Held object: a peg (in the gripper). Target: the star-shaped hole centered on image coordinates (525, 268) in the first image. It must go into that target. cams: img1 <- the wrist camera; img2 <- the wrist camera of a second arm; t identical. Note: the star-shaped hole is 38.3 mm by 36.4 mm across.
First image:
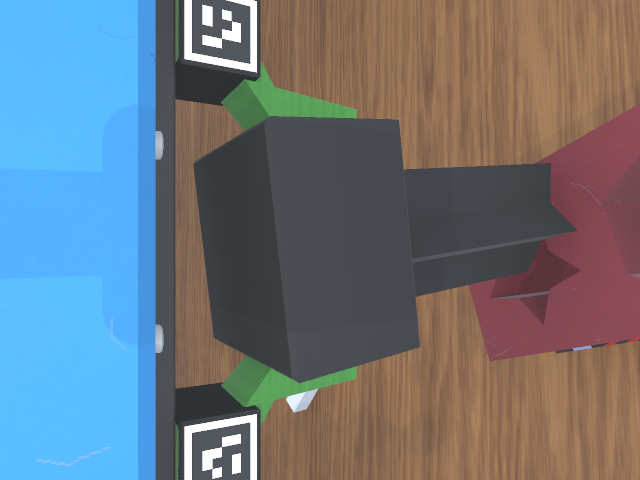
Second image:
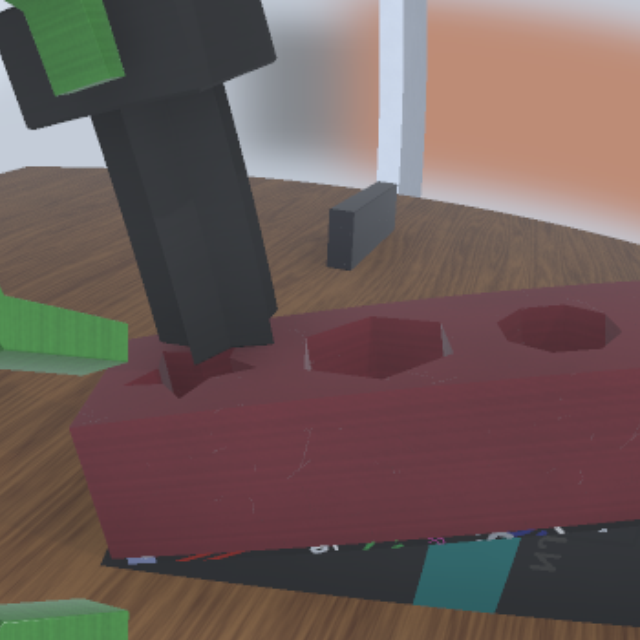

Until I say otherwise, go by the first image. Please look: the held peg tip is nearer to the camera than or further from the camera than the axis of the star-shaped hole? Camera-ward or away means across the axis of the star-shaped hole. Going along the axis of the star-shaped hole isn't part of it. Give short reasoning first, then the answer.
The first image: tip at (524, 214), star-shaped hole at (525, 268)
The second image: tip at (223, 334), star-shaped hole at (191, 367)
Let g be the gap along the axis, d the offset away from the first image's camera, and s the offset downward in the first image
s ≈ -18.8 mm
In the first image it looks -1.8 mm out along the axis: 0.61 g + 0.79 d + 0.07 s = -1.8
In the second image it looks 7.2 mm out along the axis: 0.93 g + 0.19 d - 0.31 s = 7.2
Solving: g = 1.9 mm, d = -2.1 mm
Final answer: nearer
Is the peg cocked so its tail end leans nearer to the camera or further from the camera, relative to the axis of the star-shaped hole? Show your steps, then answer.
If it were straight, the peg would be seen about 38° from end-on
It's seen about 36° from end-on
Its tail end leans 38 - 36 = 2° nearer to the camera, so its tip points further from the camera
Final answer: nearer
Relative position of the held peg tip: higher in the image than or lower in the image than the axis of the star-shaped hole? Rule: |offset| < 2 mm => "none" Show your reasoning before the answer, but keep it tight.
Tip at (524, 214), star-shaped hole at (525, 268)
Gap along the axis ≈ 2.0 mm
Pushed straight in, it lands at (528, 214)
Its miss has a component of 53.9 px toward the top of the picture
Scale that way ≈ 2.86 px/mm
Offset = 53.9 / 2.86 = 18.8 mm
Final answer: higher
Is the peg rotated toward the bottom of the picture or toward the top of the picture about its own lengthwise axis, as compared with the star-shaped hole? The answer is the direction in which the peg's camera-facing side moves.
down
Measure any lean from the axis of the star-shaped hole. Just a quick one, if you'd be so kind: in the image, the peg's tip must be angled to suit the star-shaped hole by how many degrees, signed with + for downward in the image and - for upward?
+5°
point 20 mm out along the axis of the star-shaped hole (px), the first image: (485, 272)
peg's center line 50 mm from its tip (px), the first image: (415, 228)
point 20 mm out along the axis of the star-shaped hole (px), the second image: (174, 300)
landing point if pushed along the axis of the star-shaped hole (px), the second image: (225, 341)
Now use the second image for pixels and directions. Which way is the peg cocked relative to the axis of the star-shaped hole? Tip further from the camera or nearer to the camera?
further
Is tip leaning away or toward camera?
away
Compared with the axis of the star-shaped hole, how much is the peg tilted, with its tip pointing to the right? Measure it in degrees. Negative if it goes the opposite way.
1
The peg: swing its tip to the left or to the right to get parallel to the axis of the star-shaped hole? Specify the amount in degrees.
left, 1°
